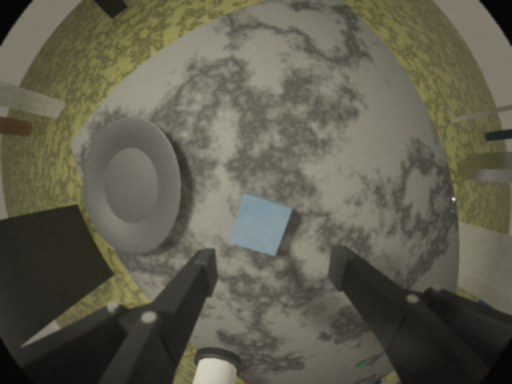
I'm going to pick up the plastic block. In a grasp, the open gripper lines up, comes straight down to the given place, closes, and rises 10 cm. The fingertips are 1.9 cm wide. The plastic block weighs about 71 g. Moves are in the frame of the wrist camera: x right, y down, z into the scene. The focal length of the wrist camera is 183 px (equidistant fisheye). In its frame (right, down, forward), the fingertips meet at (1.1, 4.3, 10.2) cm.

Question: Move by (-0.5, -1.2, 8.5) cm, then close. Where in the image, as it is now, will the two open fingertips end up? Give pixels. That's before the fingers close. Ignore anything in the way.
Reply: (229, 222) and (294, 221)

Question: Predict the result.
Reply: It's held firmly, and lifts cleanly.

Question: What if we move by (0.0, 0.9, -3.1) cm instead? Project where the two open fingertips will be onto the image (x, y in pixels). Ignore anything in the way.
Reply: (205, 305) and (349, 298)

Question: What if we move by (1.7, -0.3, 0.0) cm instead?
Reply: (244, 260) and (352, 254)

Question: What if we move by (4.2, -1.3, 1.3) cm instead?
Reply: (284, 239) and (373, 232)

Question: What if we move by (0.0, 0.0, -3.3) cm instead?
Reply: (202, 291) and (353, 284)
